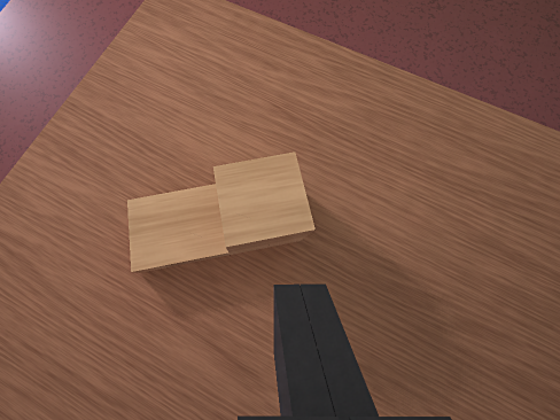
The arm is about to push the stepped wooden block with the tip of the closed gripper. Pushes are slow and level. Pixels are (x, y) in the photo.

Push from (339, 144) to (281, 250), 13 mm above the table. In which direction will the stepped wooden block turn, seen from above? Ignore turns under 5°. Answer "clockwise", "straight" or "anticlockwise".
clockwise
